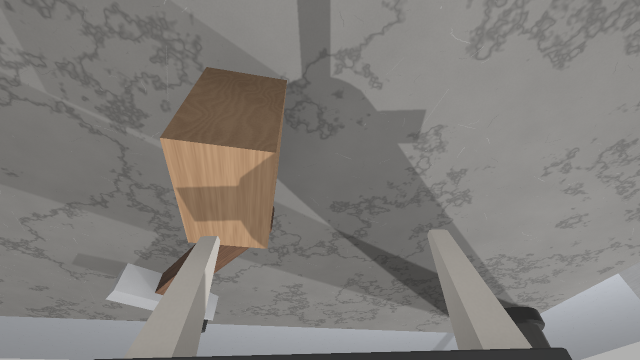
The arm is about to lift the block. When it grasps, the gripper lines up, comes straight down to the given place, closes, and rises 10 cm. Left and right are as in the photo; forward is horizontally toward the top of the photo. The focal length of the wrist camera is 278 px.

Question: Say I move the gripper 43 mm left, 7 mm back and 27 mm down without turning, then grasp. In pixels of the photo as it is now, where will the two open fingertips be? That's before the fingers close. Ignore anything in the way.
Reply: (146, 200) and (319, 195)

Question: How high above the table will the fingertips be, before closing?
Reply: 57 mm

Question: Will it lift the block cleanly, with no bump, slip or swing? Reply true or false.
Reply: true
